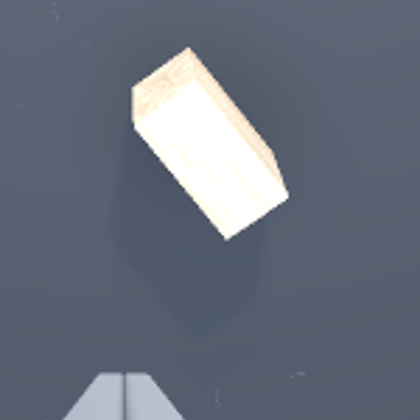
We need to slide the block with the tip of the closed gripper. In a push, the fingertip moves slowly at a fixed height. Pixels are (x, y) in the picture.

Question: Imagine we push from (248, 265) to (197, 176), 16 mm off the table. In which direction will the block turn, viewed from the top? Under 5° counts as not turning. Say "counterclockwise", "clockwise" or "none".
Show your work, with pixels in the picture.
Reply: In the picture, it goes mostly up.
The center of mass is at (207, 140).
The push's line passes left of the center of mass.
Pushing up, left of the center of mass, turns it clockwise.
Answer: clockwise
